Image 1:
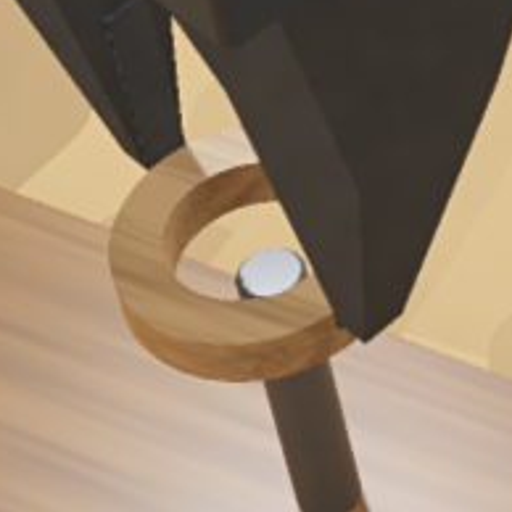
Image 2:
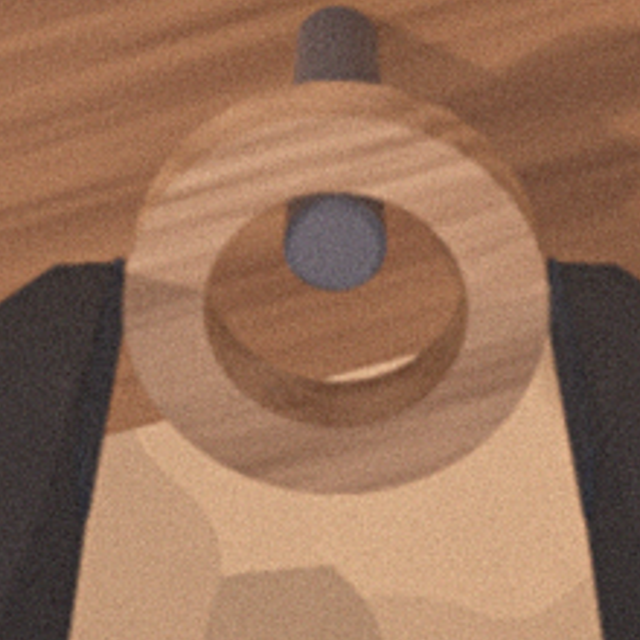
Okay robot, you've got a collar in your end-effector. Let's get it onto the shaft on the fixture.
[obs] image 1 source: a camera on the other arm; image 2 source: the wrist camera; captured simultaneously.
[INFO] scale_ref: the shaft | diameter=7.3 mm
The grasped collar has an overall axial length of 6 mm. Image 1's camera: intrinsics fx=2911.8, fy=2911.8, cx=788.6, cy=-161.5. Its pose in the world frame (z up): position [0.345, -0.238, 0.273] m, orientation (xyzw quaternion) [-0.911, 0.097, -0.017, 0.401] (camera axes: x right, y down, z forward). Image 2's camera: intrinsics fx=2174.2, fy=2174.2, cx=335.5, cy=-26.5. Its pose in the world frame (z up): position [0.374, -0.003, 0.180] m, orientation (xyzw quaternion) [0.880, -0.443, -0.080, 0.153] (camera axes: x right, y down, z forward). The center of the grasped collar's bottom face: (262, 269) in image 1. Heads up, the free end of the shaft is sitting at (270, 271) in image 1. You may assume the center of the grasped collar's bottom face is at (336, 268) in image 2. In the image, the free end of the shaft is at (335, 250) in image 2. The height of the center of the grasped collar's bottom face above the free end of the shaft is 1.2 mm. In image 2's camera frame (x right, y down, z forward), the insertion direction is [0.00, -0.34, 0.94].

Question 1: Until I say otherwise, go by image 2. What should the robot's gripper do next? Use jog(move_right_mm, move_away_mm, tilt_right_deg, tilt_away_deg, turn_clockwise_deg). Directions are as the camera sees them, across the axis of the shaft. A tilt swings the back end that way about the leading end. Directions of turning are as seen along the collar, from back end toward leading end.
jog(-0.1, -0.8, 0, 0, 0)
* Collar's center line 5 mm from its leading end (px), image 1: (254, 237)
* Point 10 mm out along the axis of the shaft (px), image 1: (253, 207)
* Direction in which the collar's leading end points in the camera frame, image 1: [0.05, 0.74, 0.67]
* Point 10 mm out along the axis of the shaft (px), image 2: (334, 320)
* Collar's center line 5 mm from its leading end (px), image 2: (335, 303)
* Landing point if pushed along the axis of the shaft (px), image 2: (336, 260)
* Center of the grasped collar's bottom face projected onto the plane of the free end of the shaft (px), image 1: (264, 277)
